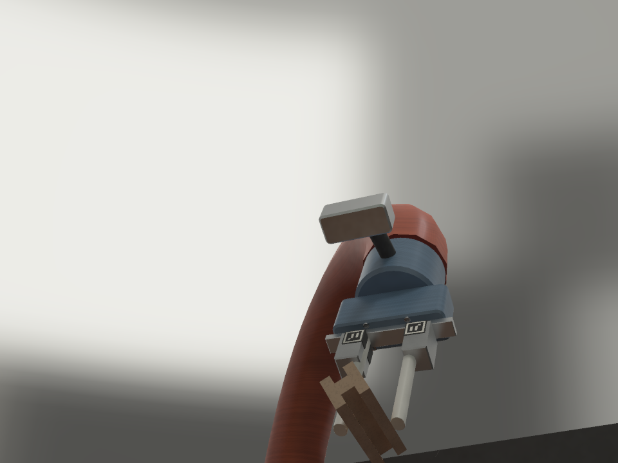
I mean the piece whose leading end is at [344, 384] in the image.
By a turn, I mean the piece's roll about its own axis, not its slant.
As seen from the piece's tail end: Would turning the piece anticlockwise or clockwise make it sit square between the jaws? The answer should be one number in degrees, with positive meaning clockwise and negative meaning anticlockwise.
-30

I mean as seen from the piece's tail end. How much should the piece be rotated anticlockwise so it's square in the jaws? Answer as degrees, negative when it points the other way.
+30
